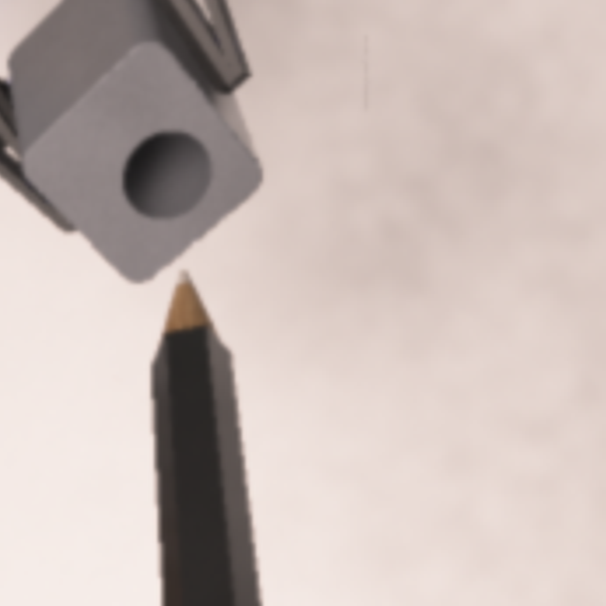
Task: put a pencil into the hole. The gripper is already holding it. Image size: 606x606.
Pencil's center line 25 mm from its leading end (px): [192, 381]
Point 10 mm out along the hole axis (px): [178, 215]

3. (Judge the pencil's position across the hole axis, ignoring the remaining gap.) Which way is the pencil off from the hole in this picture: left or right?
left

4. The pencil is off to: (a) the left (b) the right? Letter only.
a

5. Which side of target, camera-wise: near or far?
Far.

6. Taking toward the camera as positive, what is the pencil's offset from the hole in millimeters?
-4.9 mm
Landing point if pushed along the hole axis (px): [167, 211]

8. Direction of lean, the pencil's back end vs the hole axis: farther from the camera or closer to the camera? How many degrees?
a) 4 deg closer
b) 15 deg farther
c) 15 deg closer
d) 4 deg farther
a

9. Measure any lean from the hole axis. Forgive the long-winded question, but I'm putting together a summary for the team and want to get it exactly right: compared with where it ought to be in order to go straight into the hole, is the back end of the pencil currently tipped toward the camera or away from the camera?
Toward
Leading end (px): [183, 272]
